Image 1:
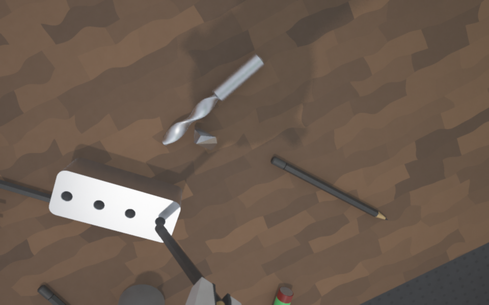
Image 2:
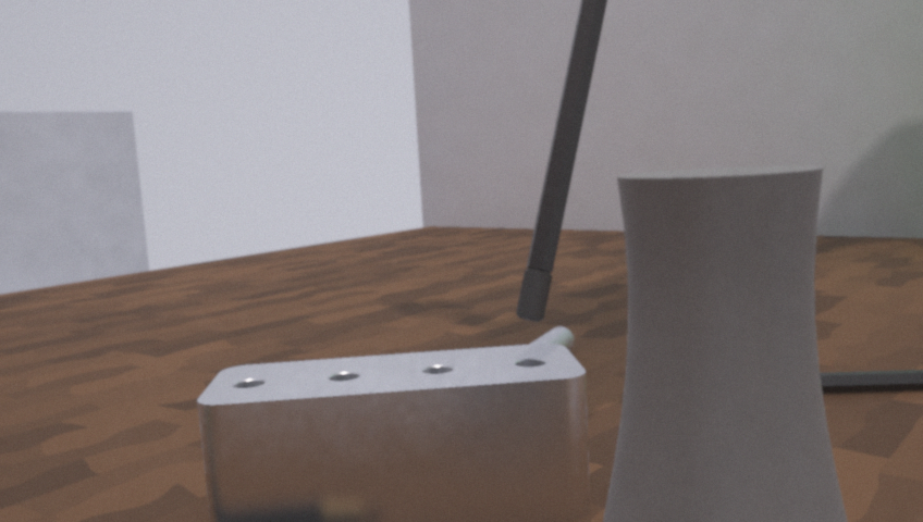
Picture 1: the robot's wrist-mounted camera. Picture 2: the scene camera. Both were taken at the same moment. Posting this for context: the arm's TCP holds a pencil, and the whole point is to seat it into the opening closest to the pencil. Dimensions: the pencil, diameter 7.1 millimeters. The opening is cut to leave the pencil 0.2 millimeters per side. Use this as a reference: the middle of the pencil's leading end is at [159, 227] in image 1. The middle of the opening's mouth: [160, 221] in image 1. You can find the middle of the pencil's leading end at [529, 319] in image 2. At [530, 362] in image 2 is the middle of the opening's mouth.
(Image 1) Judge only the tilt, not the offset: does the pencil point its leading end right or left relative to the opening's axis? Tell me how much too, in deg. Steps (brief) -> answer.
Leading end at [159, 227]
50 mm back along its center line: [178, 253]
If it were straight, that would be at [150, 265]
The difference has a component of 24.6 px right
At about 1.66 px/mm, that's 24.6 / 1.66 = 14.8 mm
Its tail end leans asin(14.8 / 50) = 17° that way, so its leading end points left
=> Left, 17°
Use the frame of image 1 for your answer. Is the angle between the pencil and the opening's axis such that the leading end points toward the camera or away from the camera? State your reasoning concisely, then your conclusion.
Leading end at [159, 227]
50 mm back along its center line: [178, 253]
If it were straight, that would be at [150, 265]
The difference has a component of 13.8 px toward the camera
At about 1.47 px/mm, that's 13.8 / 1.47 = 9.4 mm
Its tail end leans asin(9.4 / 50) = 11° that way, so its leading end points away from the camera
=> Away
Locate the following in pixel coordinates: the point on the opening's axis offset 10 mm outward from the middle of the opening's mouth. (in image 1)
[158, 227]
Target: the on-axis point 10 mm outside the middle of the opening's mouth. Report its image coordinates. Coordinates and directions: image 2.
[528, 323]
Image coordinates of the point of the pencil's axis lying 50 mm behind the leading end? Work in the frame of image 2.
[568, 128]
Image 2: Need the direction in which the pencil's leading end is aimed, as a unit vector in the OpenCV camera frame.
[-0.21, 0.97, -0.11]
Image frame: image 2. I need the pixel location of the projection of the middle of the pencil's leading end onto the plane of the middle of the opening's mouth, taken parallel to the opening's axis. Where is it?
[530, 362]
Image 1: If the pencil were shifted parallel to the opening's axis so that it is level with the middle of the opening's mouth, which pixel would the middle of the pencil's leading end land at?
[160, 221]
